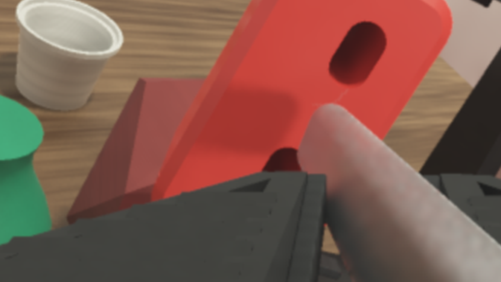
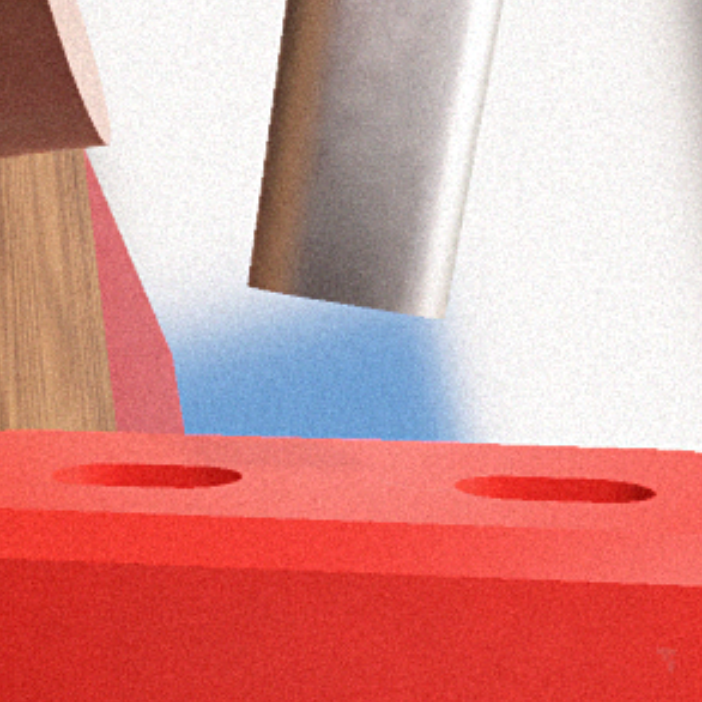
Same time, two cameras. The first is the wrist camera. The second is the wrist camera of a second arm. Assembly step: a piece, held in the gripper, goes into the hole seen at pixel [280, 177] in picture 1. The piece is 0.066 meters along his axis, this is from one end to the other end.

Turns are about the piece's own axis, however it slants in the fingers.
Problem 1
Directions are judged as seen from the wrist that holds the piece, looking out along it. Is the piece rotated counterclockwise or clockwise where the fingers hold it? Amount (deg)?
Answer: Clockwise, 22°
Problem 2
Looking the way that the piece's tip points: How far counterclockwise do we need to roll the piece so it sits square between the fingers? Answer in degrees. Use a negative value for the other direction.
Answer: 22
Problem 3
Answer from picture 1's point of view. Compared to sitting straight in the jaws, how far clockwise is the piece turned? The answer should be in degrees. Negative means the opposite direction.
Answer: 22
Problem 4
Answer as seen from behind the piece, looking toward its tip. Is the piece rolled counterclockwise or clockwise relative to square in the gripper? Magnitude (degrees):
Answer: Clockwise, 22°
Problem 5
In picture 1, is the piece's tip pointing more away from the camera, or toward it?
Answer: Away
